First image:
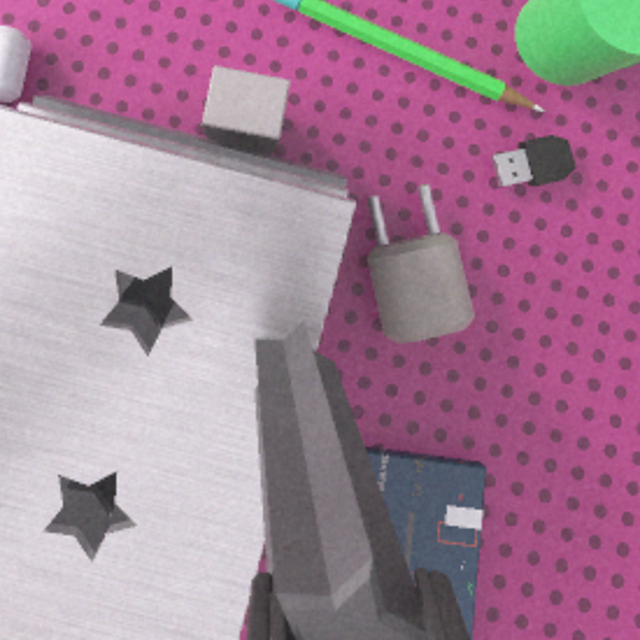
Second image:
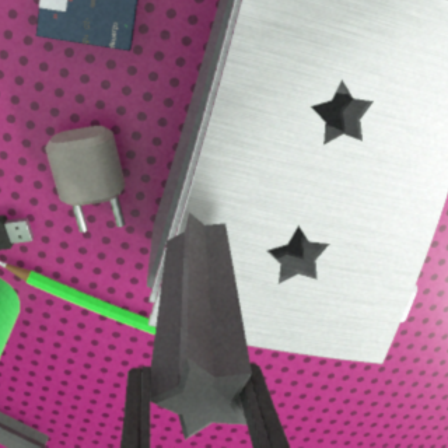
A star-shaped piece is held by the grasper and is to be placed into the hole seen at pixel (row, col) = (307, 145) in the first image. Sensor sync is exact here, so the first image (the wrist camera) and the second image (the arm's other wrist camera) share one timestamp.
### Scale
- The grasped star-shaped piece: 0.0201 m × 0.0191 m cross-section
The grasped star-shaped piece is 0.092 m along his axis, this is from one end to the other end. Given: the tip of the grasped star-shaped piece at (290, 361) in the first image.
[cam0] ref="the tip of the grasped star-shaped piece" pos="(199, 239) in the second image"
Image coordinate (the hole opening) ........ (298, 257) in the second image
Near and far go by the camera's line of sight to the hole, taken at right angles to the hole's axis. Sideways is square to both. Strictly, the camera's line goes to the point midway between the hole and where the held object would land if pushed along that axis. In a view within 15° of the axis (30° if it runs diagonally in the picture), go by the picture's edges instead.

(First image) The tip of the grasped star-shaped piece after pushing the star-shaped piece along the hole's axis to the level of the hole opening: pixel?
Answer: (289, 350)
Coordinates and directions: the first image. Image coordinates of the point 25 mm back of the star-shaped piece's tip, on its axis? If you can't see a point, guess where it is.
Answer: (299, 406)
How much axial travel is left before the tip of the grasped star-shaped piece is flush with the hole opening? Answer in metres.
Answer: 0.0077 m
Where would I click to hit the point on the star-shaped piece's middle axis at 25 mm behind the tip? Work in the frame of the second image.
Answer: (200, 269)
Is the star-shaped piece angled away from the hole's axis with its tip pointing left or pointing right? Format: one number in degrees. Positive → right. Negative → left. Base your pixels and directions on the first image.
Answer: -3
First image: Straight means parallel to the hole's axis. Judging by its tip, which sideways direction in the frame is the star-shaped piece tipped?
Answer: Left
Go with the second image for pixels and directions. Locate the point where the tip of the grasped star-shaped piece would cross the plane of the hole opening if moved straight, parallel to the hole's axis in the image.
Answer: (197, 232)
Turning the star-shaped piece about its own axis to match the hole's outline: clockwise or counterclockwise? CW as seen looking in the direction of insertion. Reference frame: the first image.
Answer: Clockwise
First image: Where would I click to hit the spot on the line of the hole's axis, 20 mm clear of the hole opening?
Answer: (130, 334)
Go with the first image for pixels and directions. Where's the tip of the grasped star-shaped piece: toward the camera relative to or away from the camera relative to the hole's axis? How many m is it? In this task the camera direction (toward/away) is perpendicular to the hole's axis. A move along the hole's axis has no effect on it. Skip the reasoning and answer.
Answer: Away, 0.0026 m
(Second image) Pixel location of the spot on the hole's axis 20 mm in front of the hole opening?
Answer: (312, 279)
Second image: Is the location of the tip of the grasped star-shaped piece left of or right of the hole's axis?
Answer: Left
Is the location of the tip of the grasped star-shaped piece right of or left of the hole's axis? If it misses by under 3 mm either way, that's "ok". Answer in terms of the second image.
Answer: Left
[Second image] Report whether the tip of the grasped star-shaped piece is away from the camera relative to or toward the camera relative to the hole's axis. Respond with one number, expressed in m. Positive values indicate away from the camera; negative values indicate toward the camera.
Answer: -0.0240
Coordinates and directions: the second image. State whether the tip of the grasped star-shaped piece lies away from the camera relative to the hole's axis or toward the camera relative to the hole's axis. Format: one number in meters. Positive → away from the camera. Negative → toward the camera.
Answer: -0.0240
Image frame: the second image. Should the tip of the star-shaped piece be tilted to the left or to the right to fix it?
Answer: The tip should be tilted to the left.
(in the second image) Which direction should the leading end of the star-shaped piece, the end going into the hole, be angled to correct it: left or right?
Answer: left
